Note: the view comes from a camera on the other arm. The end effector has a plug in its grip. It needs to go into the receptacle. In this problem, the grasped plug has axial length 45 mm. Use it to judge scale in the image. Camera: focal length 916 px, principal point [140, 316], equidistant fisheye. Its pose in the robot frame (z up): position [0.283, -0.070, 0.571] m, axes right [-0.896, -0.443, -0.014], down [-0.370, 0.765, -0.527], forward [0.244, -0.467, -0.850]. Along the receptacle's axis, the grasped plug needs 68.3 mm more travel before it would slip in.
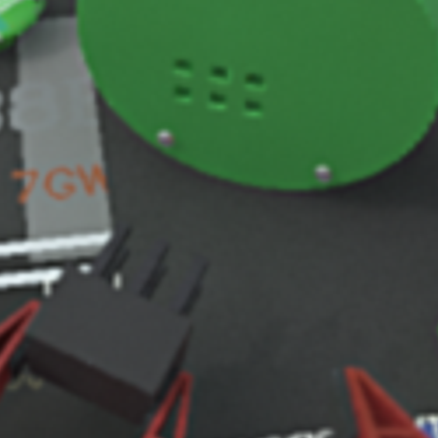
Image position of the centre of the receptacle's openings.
[218, 87]
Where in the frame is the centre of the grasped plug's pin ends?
[162, 254]
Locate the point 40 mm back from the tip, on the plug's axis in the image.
[96, 367]
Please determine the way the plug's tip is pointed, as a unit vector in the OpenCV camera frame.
[0.44, -0.78, 0.45]
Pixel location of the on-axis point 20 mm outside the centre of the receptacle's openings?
[203, 130]
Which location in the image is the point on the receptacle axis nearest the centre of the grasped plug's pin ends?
[161, 249]
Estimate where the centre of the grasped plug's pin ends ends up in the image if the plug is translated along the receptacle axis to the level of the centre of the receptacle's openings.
[218, 92]
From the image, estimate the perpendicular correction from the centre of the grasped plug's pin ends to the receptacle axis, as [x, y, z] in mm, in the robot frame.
[0.0, 0.0, 2.1]
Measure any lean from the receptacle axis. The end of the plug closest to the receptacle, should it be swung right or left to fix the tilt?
It should be swung left.
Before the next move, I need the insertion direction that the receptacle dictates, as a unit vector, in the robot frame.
[0.17, -0.99, 0.00]
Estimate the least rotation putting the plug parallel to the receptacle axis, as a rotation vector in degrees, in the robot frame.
[1, 0, 10]
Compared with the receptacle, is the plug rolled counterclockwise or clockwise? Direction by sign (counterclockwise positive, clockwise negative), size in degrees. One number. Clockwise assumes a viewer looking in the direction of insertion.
-5
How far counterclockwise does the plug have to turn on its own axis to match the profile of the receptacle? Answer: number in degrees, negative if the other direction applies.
5
